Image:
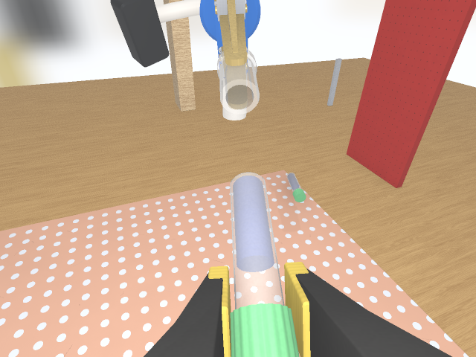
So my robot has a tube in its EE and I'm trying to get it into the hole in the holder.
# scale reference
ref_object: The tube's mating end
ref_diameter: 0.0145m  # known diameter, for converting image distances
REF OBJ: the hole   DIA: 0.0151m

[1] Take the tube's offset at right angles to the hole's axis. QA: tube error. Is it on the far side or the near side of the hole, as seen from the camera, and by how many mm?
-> Far side, 4.7 mm
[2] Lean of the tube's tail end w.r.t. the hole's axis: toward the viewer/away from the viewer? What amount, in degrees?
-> 0°
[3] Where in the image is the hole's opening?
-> (239, 97)
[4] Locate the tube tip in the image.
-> (247, 183)
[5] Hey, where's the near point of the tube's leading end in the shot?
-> (246, 172)
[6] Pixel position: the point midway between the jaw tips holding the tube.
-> (257, 290)
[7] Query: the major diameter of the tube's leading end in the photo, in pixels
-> 32
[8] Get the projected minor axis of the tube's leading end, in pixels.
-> 21
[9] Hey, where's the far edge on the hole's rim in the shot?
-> (241, 109)
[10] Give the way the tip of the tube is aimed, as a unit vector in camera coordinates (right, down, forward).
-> [-0.05, -0.74, 0.67]
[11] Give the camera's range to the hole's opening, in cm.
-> 15.6 cm
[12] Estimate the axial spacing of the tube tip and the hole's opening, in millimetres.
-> 57.0
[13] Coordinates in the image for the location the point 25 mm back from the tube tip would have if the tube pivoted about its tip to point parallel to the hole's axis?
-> (252, 236)
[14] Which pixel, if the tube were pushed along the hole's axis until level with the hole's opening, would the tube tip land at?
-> (239, 105)
